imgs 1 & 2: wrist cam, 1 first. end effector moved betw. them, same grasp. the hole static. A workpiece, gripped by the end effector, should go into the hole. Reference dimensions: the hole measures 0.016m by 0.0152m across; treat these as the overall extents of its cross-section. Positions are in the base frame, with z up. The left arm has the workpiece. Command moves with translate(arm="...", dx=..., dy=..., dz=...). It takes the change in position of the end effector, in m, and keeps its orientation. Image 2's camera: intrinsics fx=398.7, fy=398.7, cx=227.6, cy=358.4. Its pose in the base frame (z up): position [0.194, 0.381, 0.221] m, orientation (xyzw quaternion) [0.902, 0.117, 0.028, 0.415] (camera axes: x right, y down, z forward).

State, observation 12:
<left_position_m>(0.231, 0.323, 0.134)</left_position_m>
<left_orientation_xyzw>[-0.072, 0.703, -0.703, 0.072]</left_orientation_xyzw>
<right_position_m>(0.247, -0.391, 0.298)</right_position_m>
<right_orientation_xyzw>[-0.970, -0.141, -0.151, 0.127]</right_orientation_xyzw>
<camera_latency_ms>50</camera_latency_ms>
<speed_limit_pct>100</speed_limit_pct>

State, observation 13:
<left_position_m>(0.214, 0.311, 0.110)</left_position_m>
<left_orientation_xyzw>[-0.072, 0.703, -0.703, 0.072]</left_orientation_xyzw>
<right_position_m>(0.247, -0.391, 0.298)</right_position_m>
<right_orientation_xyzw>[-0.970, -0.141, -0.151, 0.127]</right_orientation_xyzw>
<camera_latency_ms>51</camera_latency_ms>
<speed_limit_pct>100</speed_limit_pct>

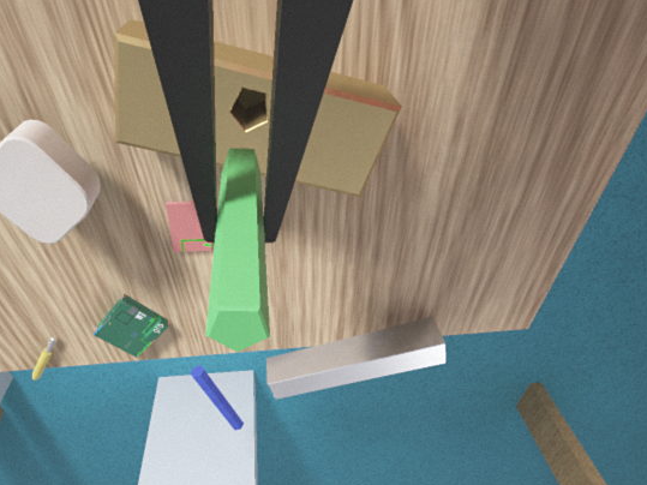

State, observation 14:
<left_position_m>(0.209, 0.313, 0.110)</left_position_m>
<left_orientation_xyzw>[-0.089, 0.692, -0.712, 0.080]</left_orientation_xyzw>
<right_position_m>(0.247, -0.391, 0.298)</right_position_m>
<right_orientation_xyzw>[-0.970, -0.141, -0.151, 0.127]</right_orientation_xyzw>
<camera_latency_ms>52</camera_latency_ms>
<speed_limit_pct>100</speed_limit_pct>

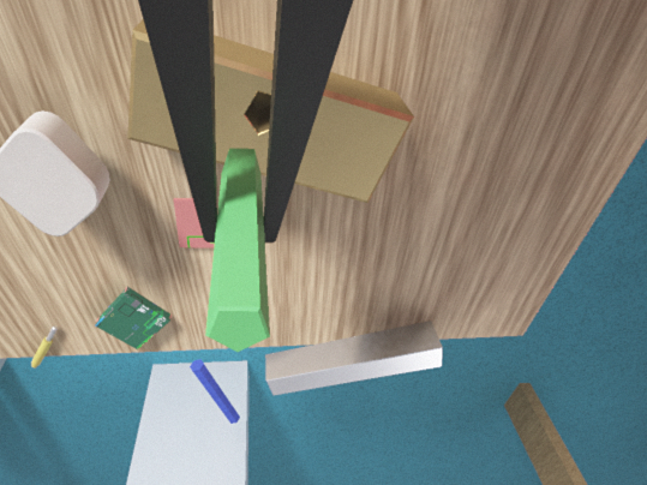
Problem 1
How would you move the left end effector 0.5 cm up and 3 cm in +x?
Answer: translate(arm="left", dx=0.030, dy=0.000, dz=0.005)

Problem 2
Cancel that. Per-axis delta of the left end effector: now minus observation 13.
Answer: (-0.005, 0.002, 0.000)

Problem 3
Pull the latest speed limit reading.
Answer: 100%
